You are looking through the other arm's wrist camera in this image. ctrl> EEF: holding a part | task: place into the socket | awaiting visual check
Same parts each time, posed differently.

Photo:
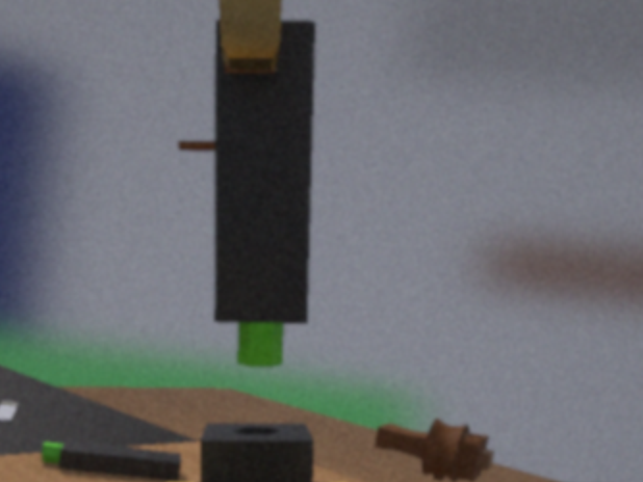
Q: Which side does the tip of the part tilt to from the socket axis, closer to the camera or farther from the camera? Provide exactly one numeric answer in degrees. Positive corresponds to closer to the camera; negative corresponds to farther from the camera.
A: -2

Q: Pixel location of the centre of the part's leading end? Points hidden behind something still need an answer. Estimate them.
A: [260, 364]

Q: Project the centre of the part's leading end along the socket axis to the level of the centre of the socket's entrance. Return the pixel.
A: [259, 437]

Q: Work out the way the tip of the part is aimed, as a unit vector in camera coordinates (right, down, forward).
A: [-0.01, 0.99, 0.15]

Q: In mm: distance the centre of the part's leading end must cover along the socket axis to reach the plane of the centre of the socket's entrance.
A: 15.5 mm

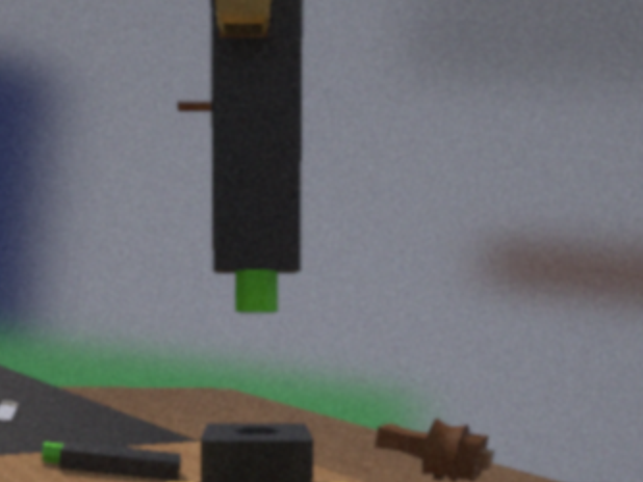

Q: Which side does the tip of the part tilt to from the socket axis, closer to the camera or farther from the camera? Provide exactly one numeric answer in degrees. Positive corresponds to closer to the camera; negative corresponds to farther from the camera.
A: 0

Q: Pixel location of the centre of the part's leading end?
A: [256, 312]

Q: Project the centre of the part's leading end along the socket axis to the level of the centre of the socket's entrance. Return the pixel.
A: [256, 431]

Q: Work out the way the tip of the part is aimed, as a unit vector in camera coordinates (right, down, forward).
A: [0.00, 0.99, 0.11]

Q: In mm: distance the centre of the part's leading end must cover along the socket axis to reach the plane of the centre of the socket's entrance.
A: 26.3 mm

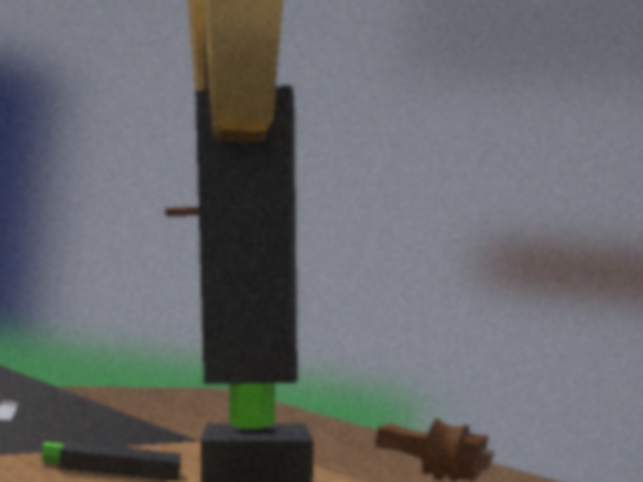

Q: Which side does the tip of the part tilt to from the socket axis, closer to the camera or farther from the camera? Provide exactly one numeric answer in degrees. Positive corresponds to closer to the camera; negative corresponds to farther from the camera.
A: 0

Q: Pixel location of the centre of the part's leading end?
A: [252, 424]

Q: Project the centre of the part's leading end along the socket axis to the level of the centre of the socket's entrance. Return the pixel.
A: [252, 440]

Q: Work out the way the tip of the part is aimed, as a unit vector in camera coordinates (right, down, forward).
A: [0.02, 0.99, 0.11]

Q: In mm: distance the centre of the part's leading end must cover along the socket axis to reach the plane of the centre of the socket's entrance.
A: 3.3 mm

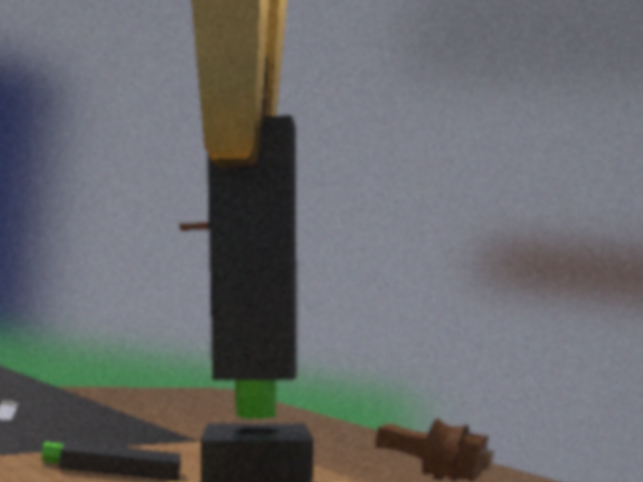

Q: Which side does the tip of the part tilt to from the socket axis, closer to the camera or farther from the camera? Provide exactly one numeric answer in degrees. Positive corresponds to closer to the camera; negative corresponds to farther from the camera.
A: 0

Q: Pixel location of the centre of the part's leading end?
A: [255, 416]

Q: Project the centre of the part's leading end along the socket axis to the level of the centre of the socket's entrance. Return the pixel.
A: [255, 428]

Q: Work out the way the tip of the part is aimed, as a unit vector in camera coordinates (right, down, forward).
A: [0.01, 0.99, 0.11]

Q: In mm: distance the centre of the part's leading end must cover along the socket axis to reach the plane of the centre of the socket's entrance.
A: 2.6 mm

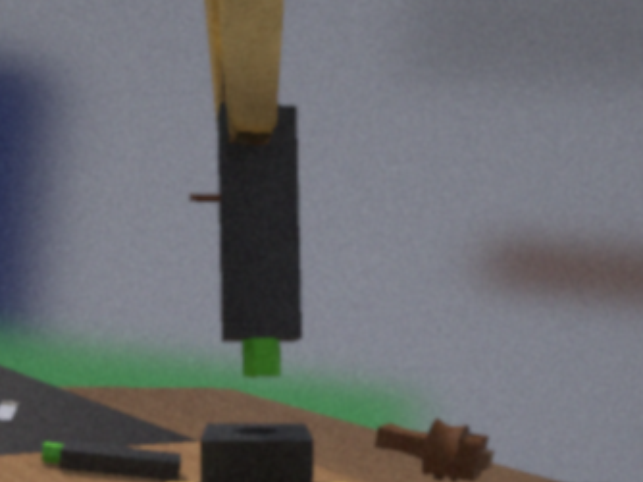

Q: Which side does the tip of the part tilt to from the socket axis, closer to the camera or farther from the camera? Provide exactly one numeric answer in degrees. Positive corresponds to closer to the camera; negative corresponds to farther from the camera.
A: 8

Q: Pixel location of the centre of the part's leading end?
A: [261, 376]

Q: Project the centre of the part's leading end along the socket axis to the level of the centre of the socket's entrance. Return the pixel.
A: [261, 421]

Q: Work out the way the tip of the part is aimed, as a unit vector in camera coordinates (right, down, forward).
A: [0.02, 1.00, -0.02]

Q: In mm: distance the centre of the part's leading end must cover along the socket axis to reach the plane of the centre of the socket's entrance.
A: 11.1 mm
